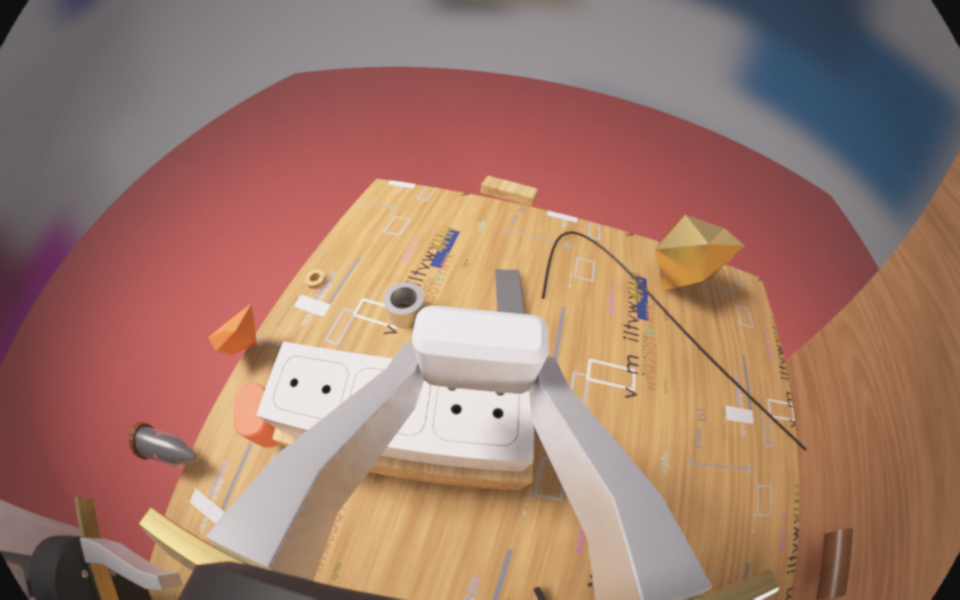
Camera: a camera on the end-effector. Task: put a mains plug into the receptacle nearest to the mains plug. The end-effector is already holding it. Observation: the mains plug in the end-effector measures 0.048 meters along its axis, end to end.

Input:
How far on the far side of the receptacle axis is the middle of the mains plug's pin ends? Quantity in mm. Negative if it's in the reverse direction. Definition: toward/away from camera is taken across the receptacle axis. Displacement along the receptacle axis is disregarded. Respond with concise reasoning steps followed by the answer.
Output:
Tip at [476, 389], receptacle at [477, 411]
Gap along the axis ≈ 23.3 mm
Pushed straight in, it lands at [474, 408]
Its miss has a component of 2.6 px to the far side
Scale that way ≈ 2.05 px/mm
Offset = 2.6 / 2.05 = 1.3 mm
=> 1.3
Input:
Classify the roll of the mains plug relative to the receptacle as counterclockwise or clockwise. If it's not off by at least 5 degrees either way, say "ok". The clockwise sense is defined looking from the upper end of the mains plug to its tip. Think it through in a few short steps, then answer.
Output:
Across its tip, its midline runs from [446, 386] to [505, 391]
Matched to the receptacle, that would run from [446, 386] to [505, 391]
So it's rolled about 0°
=> ok
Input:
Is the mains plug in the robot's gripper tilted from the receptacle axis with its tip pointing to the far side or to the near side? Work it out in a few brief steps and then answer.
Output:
Tip at [476, 389]
30 mm back along its center line: [479, 357]
If it were straight, that would be at [479, 353]
The difference has a component of 3.9 px to the near side
At about 2.79 px/mm, that's 3.9 / 2.79 = 1.4 mm
Its upper end leans asin(1.4 / 30) = 3° that way, so its tip points to the far side
=> far side
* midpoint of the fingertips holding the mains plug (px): [478, 369]
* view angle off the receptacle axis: 19 degrees
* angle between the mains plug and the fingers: 57 degrees
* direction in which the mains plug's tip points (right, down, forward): [-0.04, 0.57, 0.82]
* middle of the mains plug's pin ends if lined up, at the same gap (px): [479, 392]
